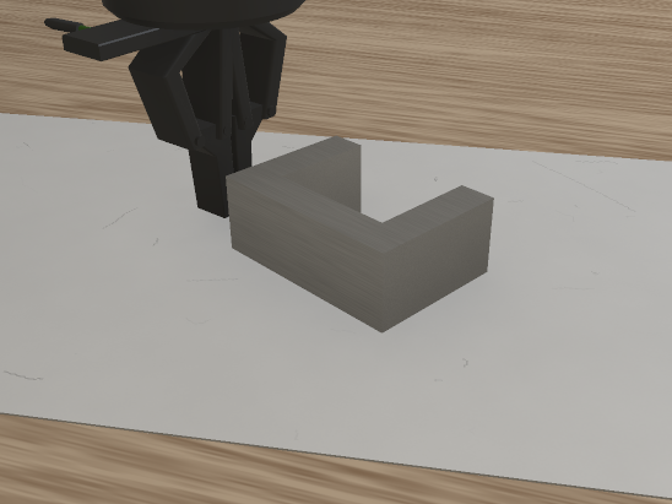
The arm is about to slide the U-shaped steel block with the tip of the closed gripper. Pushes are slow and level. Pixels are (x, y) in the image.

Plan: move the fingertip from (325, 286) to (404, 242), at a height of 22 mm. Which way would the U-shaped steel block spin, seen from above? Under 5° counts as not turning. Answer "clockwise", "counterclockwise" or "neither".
counterclockwise
